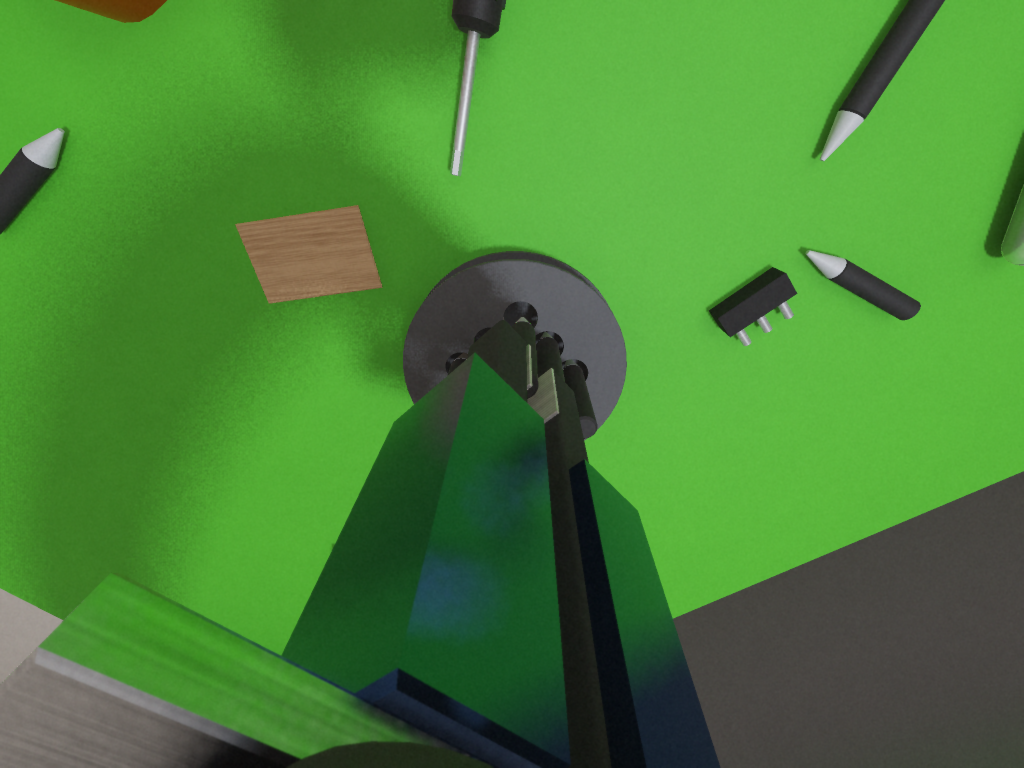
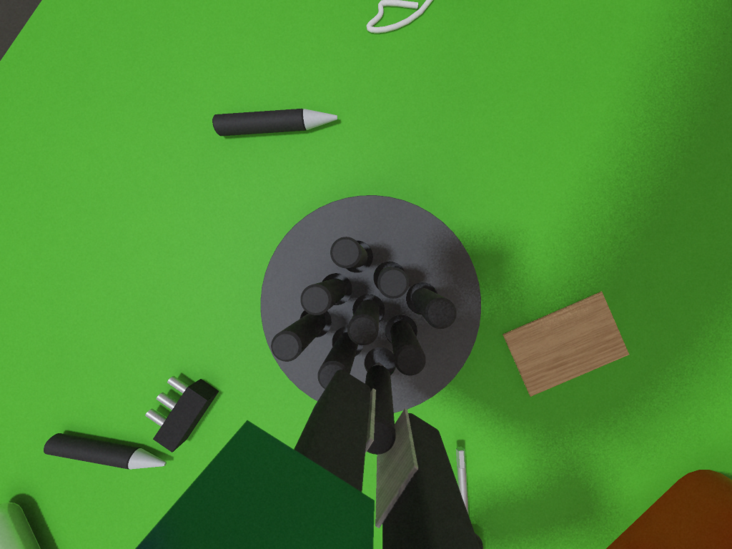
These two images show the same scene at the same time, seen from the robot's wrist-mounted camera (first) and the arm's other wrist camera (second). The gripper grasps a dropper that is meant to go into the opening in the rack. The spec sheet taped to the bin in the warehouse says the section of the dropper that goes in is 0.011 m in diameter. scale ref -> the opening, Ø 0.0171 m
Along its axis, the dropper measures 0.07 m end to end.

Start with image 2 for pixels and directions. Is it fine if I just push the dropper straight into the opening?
Yes. It's lined up and straight, so guide it straight in.
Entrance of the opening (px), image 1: (520,318)
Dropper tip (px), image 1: (522,318)
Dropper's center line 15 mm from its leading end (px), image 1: (522,329)
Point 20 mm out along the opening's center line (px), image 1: (520,332)
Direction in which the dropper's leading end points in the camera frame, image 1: [0.00, -0.47, 0.88]
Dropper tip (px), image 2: (378,364)
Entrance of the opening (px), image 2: (380,363)
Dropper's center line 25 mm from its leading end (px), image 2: (378,382)
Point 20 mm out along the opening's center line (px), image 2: (380,376)
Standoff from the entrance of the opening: 1 mm
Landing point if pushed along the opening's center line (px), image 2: (378,363)
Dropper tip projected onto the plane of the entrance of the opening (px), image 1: (522,318)
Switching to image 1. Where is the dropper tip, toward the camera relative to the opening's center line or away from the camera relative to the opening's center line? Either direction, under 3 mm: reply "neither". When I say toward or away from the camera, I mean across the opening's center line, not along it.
neither
